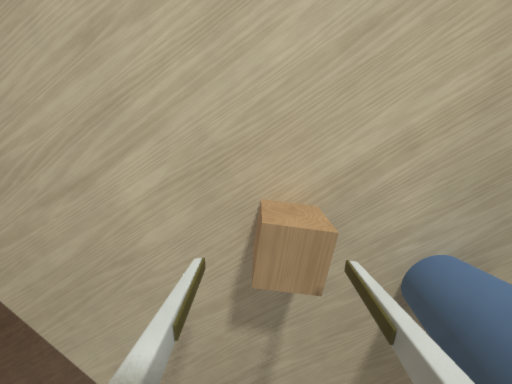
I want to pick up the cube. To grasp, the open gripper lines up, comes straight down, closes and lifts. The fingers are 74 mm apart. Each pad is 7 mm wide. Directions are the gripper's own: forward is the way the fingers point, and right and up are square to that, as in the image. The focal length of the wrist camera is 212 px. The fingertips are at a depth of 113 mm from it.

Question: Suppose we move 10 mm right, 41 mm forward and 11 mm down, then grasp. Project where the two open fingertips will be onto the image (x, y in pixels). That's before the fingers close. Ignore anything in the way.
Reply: (233, 243) and (334, 244)

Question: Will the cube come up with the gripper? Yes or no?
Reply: Yes

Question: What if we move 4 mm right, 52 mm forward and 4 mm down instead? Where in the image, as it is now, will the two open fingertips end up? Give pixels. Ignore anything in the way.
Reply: (227, 228) and (323, 229)

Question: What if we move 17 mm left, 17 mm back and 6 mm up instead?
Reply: (156, 274) and (322, 277)
